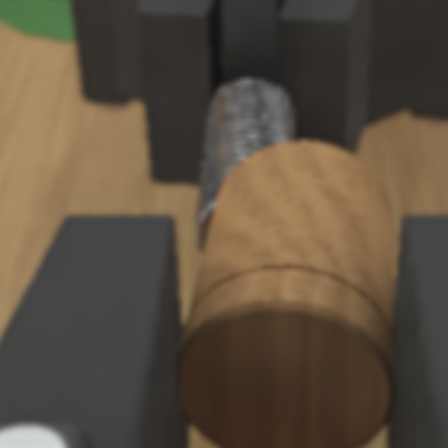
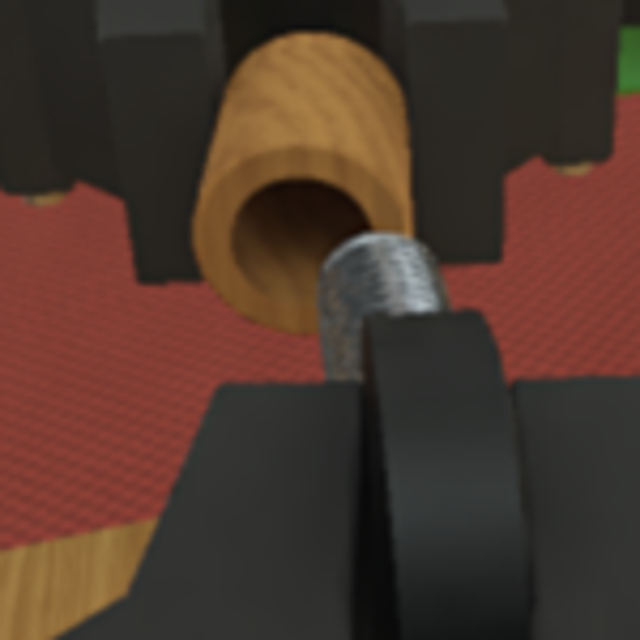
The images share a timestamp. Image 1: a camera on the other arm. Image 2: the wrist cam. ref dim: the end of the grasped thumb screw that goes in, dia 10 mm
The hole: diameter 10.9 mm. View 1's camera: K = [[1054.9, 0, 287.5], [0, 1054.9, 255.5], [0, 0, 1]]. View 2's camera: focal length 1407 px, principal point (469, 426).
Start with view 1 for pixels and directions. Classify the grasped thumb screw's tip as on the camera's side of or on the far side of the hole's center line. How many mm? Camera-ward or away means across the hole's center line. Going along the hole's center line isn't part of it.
4.1 mm to the far side
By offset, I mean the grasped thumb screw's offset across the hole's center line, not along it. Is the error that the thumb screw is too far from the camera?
Yes
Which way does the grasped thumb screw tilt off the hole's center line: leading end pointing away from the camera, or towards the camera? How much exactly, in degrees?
1° towards
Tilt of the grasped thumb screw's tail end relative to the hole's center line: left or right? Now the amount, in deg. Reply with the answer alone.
5° left
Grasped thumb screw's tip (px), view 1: (245, 238)
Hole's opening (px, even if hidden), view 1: (304, 218)
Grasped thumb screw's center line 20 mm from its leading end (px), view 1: (249, 139)
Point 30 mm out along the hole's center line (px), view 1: (321, 79)
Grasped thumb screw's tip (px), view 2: (380, 288)
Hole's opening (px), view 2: (303, 243)
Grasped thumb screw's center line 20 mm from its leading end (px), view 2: (407, 436)
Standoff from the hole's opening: 1.3 mm
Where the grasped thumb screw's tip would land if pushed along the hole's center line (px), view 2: (380, 280)
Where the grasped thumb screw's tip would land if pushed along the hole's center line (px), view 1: (244, 246)
